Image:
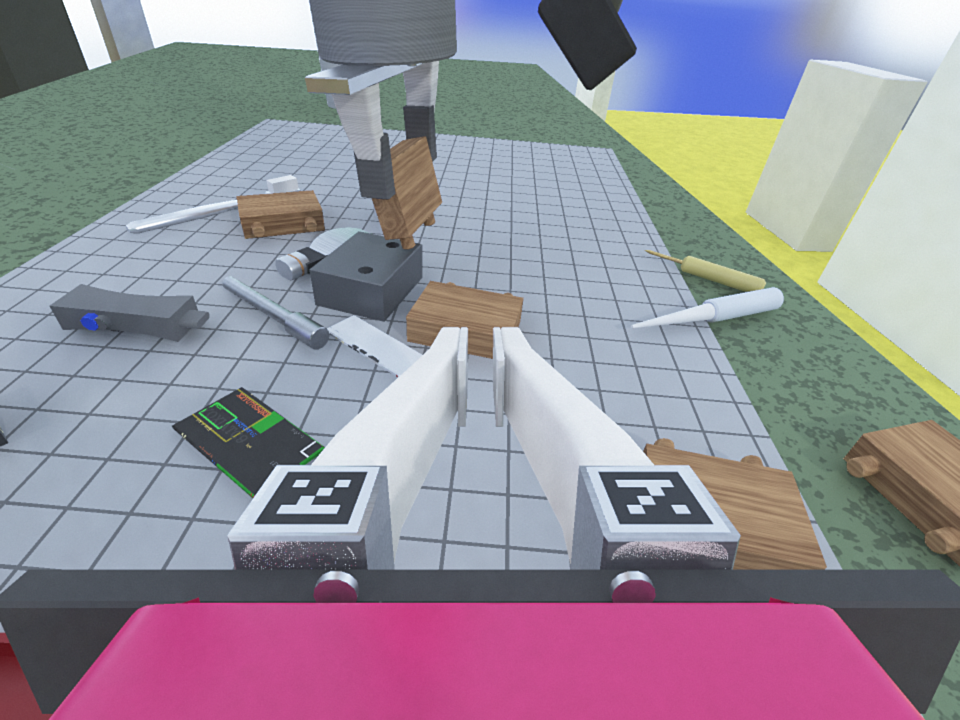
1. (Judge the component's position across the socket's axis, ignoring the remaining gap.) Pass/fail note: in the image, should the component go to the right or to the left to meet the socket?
To the left
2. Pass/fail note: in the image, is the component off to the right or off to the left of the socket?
Off to the right
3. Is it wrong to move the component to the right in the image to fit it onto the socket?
Yes
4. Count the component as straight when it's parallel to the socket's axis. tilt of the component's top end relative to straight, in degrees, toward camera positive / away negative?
-5°
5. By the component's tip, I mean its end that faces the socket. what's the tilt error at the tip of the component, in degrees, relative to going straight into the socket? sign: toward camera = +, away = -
+5°
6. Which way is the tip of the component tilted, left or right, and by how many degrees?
Right, 15 degrees
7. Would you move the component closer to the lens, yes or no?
Yes
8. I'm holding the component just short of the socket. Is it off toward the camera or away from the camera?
It's off away from the camera.
